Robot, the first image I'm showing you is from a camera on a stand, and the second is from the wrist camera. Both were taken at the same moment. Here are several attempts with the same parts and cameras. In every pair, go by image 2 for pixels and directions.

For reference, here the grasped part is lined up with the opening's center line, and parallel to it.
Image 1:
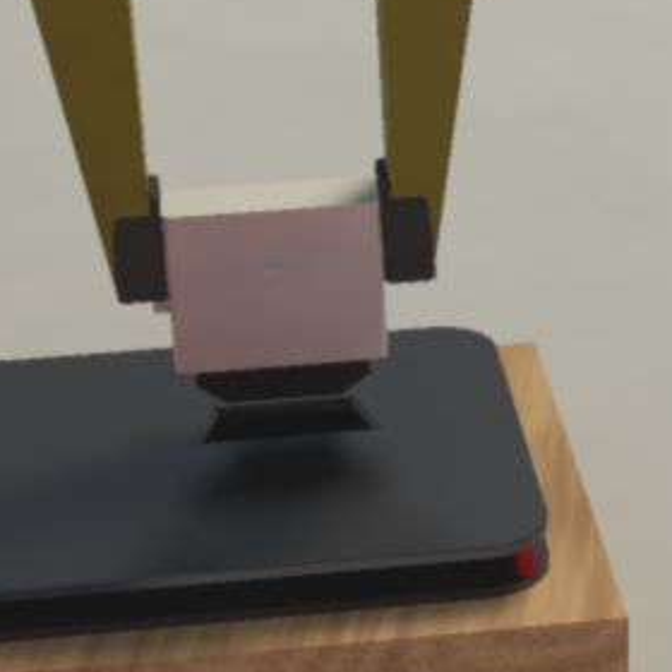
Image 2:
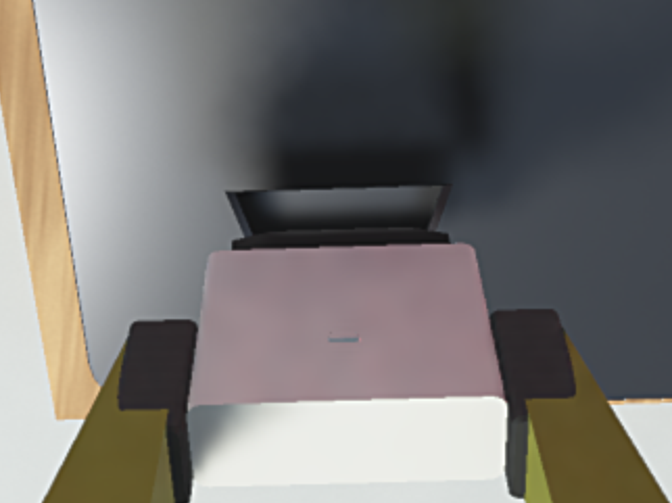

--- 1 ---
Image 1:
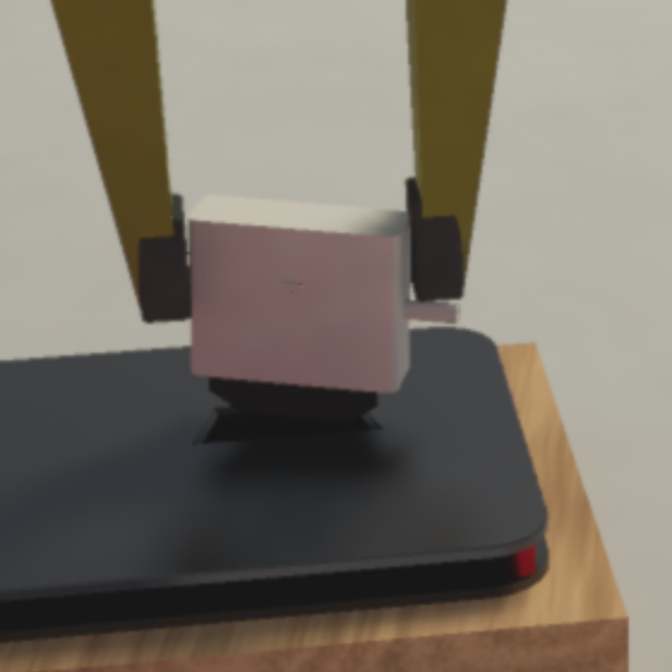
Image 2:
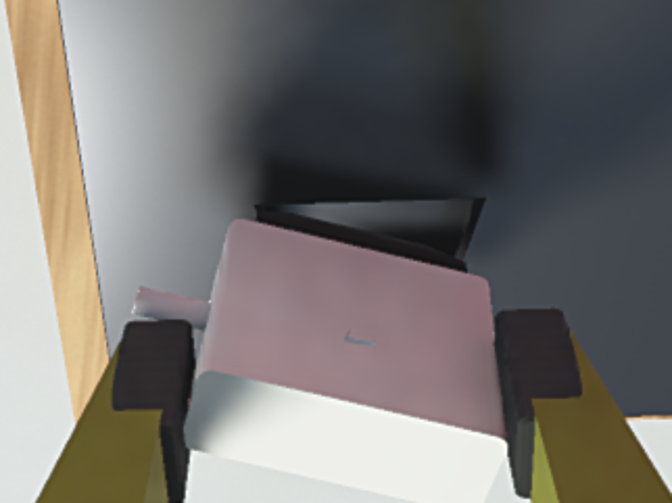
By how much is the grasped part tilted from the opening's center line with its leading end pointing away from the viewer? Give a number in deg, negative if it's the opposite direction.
-1
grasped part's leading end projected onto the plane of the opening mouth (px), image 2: (351, 242)

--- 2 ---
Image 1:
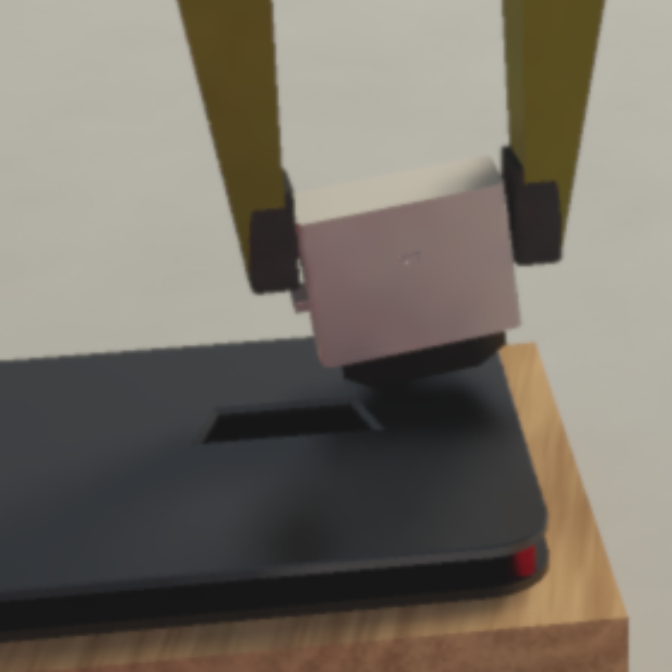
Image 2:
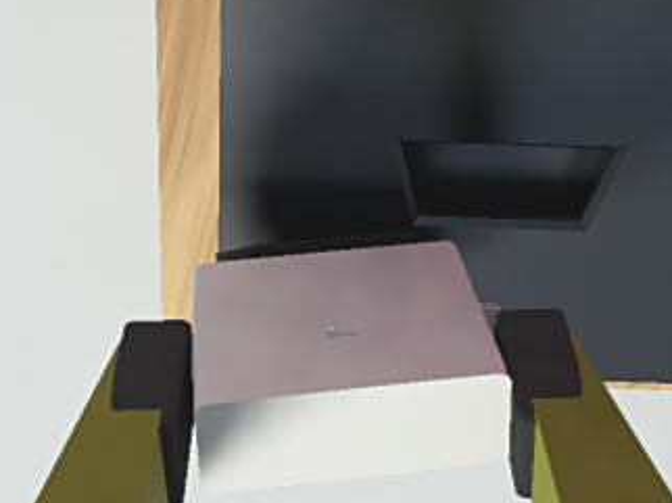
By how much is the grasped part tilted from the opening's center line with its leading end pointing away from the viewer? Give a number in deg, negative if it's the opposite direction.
4
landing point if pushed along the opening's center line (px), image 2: (321, 253)

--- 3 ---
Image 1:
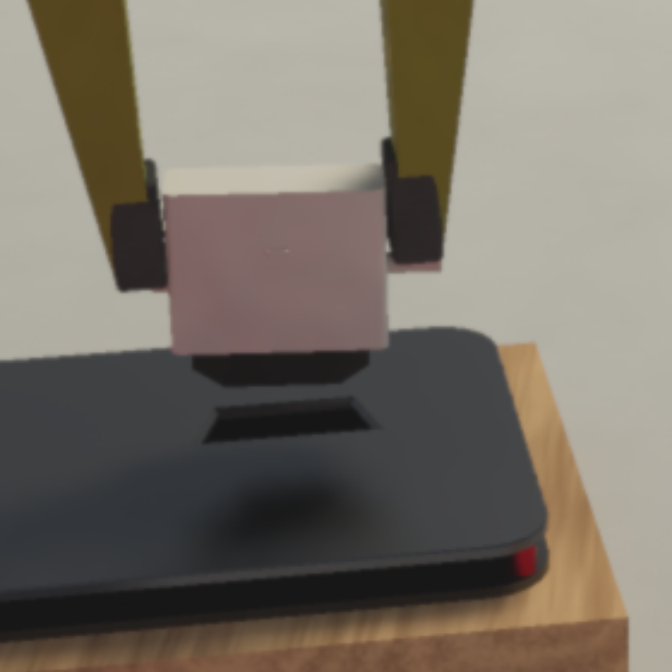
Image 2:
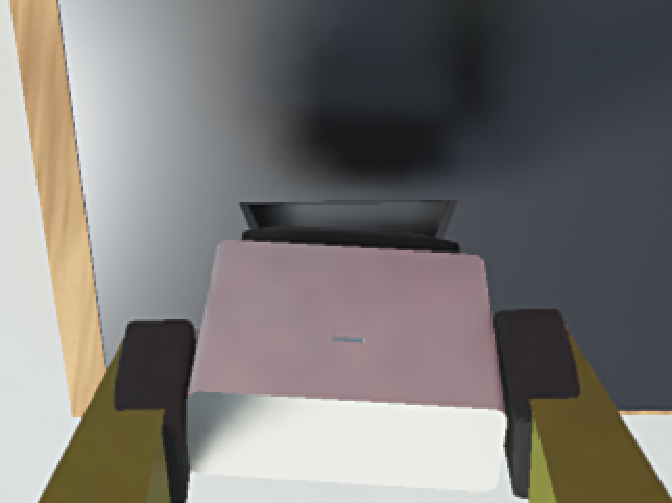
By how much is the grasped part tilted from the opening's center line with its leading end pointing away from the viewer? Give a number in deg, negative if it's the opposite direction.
0
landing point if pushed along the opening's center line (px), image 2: (348, 207)

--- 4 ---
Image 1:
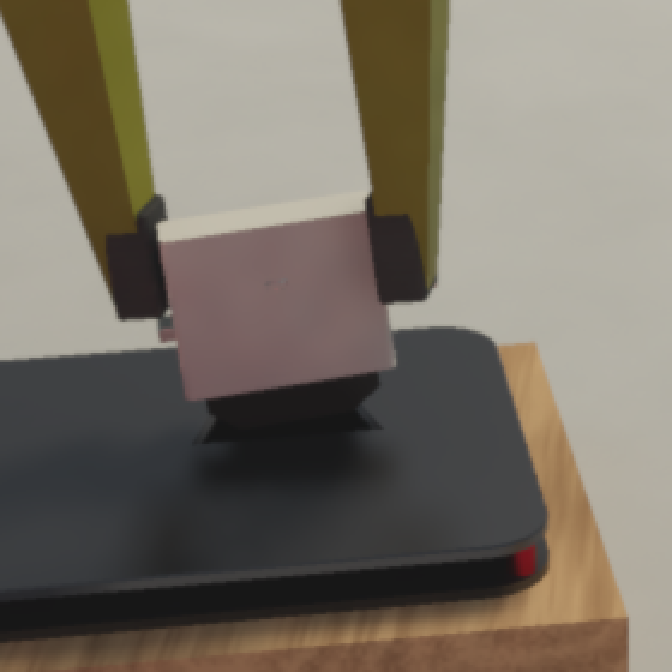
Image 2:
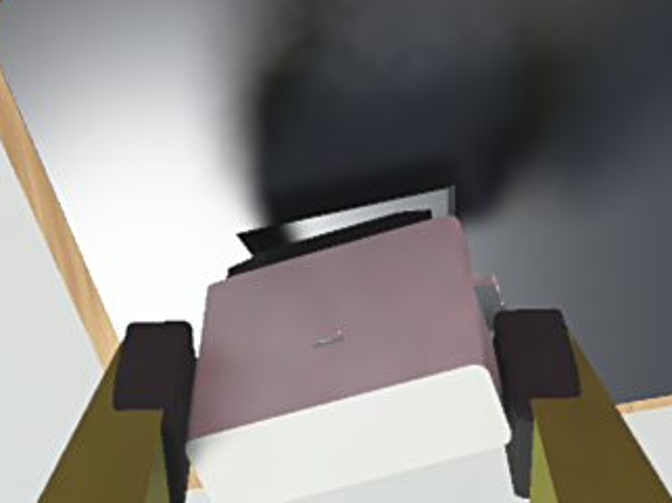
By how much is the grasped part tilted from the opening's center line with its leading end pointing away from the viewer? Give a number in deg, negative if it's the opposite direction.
-3
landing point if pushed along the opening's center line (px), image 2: (341, 244)
